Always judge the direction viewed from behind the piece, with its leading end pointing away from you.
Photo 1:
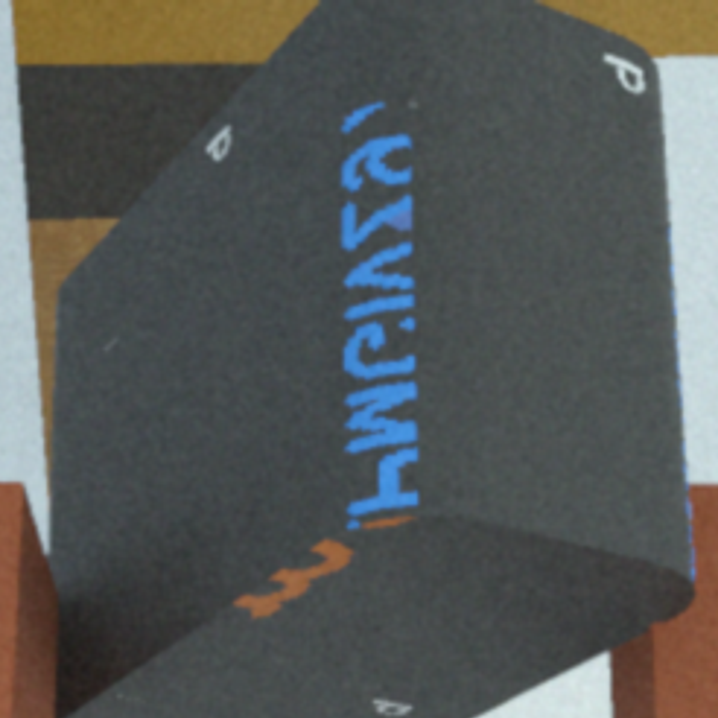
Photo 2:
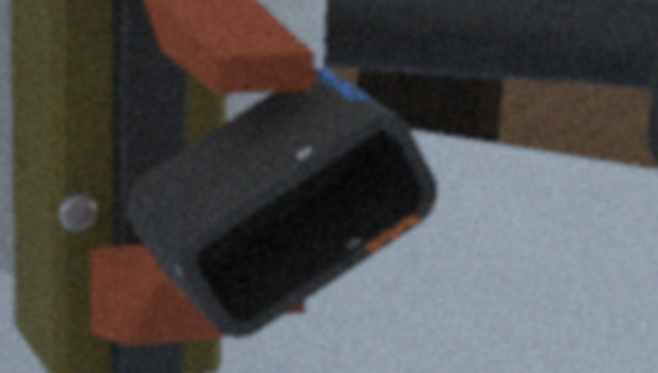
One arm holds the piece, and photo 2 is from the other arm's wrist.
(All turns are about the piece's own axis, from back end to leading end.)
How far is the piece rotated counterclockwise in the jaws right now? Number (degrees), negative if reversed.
-31
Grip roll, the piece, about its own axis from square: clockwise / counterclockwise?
Clockwise
